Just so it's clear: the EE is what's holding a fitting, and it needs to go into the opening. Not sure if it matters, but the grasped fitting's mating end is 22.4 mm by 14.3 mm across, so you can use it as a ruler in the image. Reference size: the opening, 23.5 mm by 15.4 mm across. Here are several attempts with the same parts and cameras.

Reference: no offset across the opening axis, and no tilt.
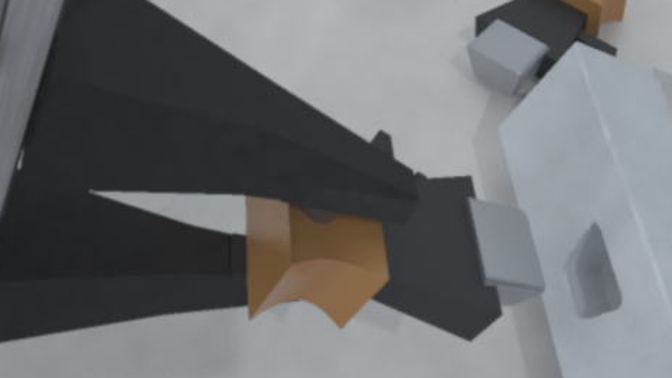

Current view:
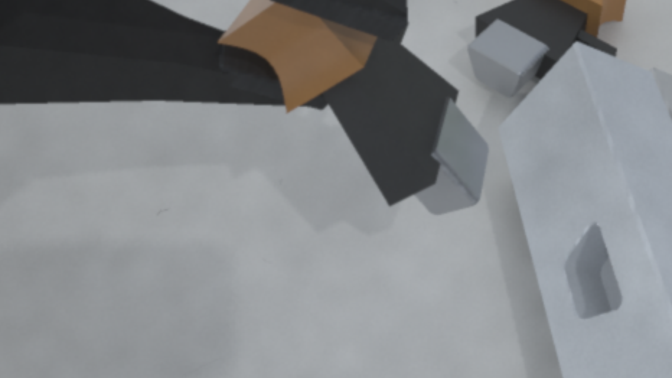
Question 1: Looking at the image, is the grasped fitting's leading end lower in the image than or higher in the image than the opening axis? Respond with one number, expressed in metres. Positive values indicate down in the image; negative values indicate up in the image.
-0.0152
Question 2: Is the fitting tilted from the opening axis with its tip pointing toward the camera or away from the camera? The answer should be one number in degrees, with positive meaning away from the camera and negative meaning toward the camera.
2
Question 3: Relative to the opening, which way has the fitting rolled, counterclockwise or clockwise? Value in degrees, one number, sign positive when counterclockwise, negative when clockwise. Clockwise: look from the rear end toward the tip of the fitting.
-1
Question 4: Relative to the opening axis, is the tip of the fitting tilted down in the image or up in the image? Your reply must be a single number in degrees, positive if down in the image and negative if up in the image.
32
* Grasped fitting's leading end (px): [461, 184]
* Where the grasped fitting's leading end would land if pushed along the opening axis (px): [571, 210]

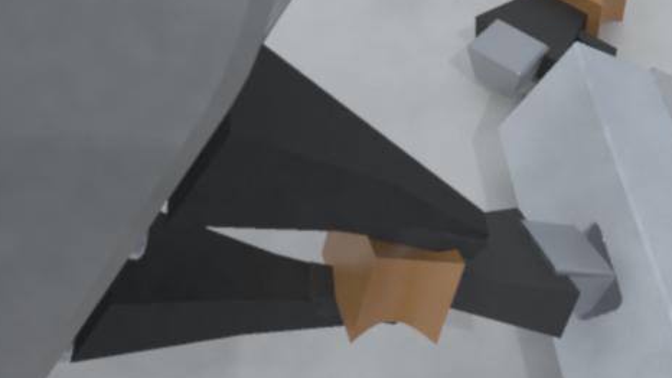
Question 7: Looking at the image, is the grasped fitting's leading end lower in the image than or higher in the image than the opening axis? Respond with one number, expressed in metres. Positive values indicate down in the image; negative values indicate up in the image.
-0.0008
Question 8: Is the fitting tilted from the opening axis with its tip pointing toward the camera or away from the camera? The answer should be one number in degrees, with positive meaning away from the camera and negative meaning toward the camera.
-7
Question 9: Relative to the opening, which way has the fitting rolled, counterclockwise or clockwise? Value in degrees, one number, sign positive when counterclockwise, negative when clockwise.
24
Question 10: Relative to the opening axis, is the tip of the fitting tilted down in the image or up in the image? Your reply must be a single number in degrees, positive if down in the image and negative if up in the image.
-5
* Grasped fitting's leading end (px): [584, 272]
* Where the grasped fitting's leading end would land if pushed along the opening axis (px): [594, 274]

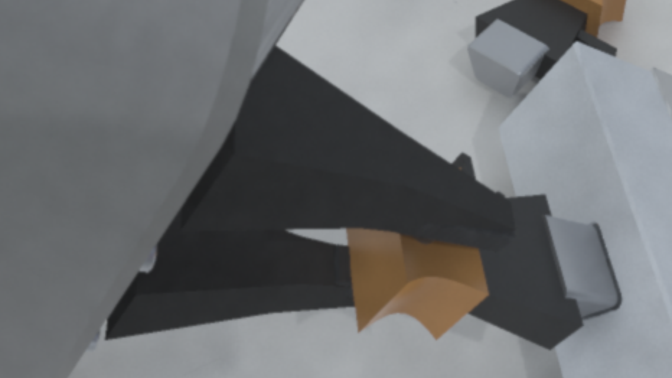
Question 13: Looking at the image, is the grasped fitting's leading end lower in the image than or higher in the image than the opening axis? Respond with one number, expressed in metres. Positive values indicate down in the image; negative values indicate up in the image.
0.0001
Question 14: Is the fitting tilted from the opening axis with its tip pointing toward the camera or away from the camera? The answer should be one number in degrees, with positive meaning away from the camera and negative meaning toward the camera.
0
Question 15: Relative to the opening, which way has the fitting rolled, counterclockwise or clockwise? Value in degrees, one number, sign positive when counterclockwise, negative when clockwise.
0
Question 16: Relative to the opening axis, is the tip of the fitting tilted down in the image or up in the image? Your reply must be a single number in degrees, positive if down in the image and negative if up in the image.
0
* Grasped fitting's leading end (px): [588, 276]
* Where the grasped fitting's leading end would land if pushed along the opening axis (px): [589, 276]

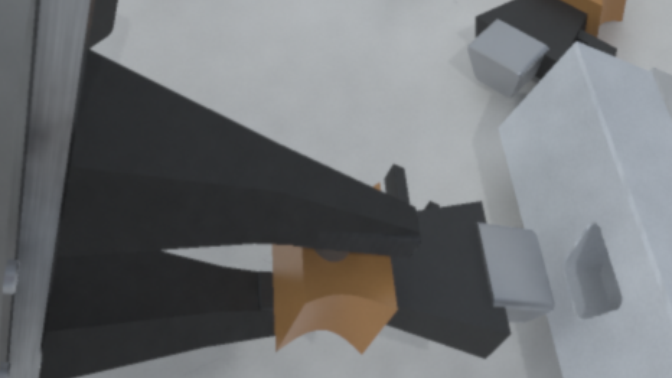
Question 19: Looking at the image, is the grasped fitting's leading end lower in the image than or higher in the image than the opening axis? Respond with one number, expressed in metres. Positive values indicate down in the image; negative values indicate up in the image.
0.0036
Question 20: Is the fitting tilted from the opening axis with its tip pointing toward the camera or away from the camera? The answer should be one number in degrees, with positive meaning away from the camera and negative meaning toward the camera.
-5
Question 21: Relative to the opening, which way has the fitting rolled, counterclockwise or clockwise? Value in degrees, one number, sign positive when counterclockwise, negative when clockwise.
0
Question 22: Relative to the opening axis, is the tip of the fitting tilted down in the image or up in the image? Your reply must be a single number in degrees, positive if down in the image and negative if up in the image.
-3
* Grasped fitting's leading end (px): [531, 282]
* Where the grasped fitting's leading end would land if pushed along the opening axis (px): [571, 288]

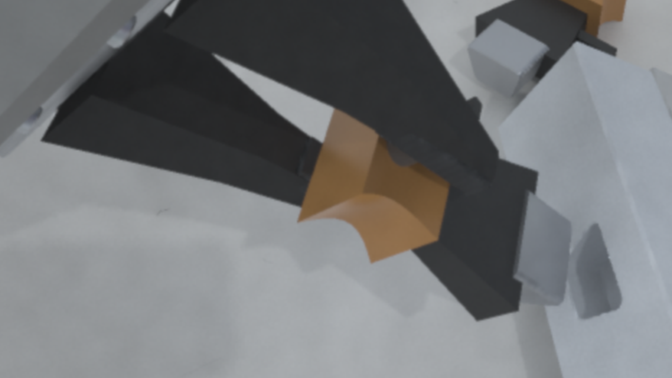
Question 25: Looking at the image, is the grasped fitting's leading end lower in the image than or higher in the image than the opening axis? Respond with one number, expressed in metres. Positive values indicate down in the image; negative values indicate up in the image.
-0.0001
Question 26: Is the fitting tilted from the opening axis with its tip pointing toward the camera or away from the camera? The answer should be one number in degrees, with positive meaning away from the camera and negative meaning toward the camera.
4
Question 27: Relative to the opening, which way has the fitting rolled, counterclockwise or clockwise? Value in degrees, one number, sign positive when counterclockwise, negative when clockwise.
-15
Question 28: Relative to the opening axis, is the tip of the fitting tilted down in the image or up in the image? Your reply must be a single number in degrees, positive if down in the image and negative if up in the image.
18
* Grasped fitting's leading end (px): [545, 268]
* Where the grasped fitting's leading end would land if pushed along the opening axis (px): [587, 275]

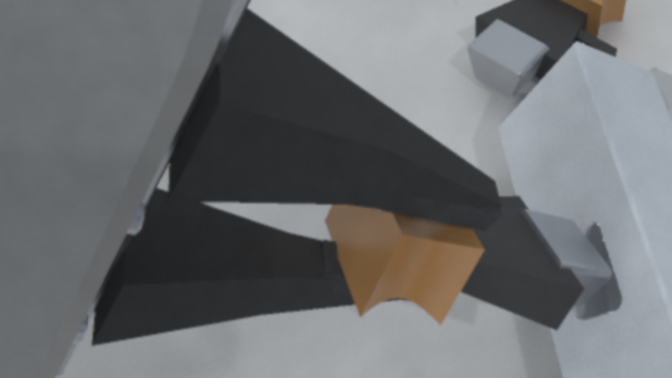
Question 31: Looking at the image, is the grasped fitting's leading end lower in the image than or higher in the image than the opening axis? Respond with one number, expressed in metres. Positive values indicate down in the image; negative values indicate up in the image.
-0.0018
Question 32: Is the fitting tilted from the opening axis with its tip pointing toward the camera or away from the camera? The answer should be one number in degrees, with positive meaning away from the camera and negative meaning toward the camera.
0
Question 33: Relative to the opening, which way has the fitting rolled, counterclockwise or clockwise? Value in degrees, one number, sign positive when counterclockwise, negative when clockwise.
20
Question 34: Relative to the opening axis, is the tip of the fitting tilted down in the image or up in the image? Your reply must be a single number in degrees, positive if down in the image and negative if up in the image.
0
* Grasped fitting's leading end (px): [578, 266]
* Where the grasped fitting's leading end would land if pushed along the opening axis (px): [586, 268]

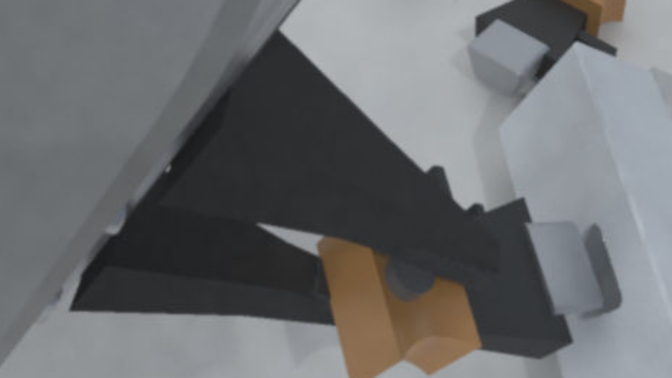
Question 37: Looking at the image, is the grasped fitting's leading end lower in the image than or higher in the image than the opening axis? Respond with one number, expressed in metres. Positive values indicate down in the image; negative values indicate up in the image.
-0.0002
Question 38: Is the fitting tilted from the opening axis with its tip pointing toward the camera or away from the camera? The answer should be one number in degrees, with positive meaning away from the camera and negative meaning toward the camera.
5
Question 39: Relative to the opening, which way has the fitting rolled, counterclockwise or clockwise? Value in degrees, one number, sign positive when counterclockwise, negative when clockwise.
-8
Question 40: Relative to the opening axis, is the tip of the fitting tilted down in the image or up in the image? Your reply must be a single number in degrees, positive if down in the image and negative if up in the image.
-12
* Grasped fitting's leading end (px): [572, 272]
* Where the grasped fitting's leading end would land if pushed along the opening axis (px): [587, 275]
